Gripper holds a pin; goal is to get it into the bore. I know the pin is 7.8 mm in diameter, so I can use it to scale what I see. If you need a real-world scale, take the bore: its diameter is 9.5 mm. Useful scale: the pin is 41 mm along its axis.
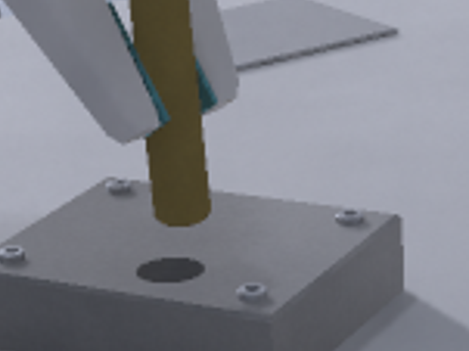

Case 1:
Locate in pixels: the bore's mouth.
(170, 270)

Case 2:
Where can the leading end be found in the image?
(183, 218)

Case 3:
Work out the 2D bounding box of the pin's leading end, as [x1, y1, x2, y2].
[160, 209, 206, 227]

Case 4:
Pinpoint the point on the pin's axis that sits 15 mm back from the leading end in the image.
(171, 114)

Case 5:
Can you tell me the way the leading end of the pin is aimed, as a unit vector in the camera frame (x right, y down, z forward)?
[0.13, 0.93, 0.34]

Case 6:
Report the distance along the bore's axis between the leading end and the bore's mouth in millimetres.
8.4 mm

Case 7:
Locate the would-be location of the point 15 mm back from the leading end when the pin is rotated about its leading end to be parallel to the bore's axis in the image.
(176, 112)

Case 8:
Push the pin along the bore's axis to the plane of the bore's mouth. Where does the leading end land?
(187, 275)

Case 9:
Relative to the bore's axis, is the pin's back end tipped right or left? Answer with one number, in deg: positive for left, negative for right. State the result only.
2

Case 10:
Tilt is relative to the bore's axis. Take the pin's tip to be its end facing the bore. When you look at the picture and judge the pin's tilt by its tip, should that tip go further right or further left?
The tip should go further left.

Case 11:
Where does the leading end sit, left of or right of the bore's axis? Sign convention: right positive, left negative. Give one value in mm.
2.2

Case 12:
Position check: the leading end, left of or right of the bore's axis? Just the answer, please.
Right

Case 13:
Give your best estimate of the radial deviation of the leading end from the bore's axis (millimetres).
3.3
